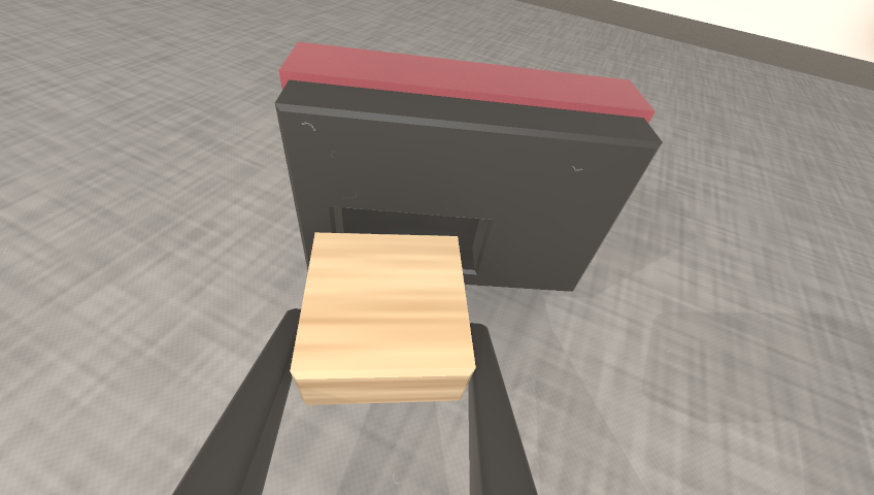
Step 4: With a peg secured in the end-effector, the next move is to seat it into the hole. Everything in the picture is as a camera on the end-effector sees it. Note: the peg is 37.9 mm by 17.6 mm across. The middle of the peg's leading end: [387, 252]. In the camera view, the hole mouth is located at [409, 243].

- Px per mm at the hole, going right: 3.5
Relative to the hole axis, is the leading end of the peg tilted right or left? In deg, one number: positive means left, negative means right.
4
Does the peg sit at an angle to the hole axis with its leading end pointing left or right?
Left
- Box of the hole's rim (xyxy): [332, 209, 489, 272]
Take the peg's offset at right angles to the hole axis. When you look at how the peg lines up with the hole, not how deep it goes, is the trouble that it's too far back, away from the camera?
Yes
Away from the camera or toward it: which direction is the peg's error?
Away from the camera.
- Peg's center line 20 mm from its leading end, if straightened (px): [381, 310]
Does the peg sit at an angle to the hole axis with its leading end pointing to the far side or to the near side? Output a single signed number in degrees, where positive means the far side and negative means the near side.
-3
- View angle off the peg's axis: 50 degrees
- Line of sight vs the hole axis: 46 degrees
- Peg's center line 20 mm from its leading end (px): [386, 312]
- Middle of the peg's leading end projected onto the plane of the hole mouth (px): [388, 247]
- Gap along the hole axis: 1.8 mm
